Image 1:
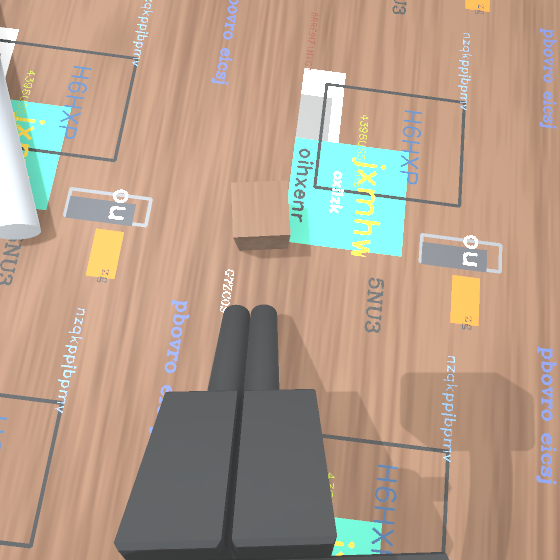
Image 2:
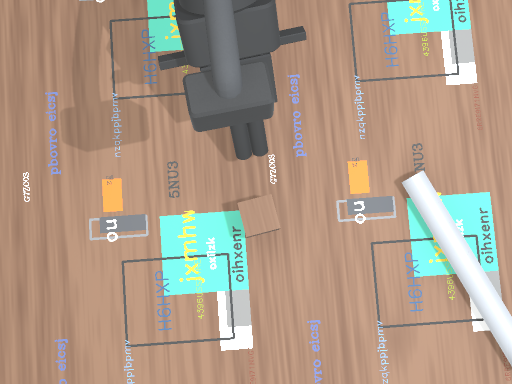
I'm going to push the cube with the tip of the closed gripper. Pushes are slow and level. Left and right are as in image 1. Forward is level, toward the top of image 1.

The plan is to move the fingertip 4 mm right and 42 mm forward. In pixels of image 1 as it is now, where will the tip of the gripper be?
(261, 233)

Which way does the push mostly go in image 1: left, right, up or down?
up

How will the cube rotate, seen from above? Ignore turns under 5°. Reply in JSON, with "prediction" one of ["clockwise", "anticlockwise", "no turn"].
{"prediction": "no turn"}

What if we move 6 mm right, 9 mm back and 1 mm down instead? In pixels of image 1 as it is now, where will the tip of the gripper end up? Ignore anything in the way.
(263, 341)

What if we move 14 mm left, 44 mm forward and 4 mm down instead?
(224, 231)
